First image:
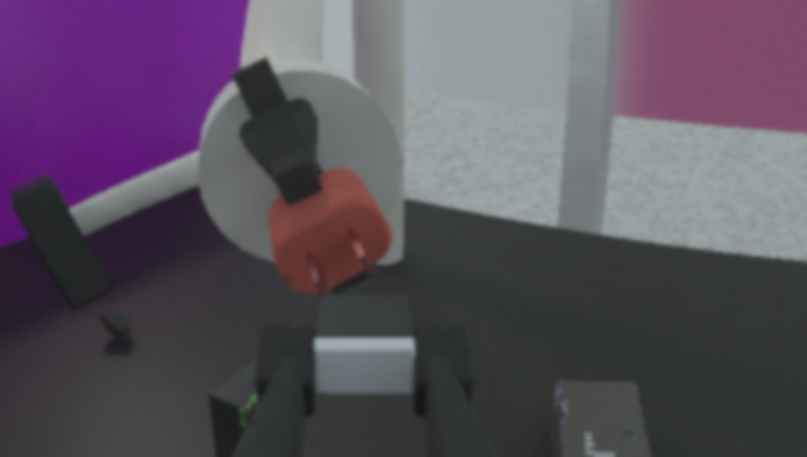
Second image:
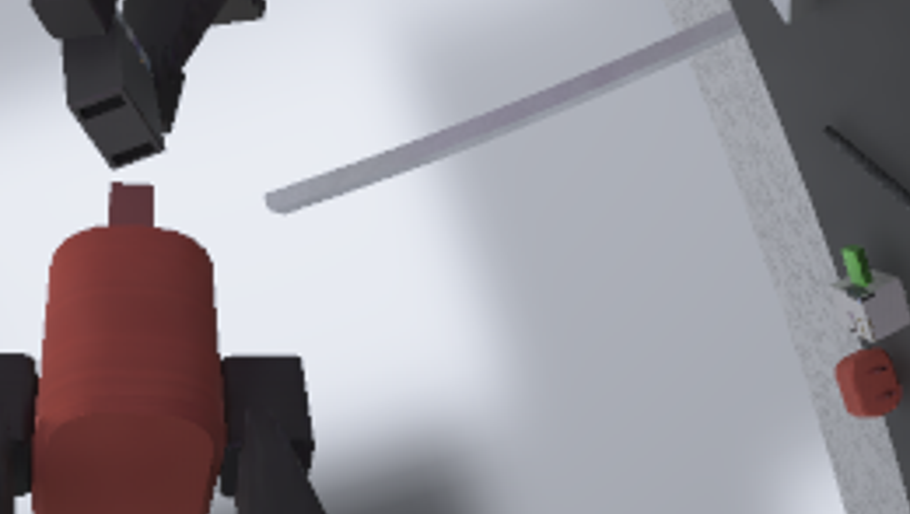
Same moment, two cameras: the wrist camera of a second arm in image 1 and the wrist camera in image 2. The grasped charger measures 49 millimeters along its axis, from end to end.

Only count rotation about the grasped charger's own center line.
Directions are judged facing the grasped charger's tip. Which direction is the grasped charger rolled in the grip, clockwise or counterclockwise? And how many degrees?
4° counterclockwise
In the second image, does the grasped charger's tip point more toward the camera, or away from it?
away
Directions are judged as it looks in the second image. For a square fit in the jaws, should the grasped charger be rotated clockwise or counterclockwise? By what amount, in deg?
4° counterclockwise
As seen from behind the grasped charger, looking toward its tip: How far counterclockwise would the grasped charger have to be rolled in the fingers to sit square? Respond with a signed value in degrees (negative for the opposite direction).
+4
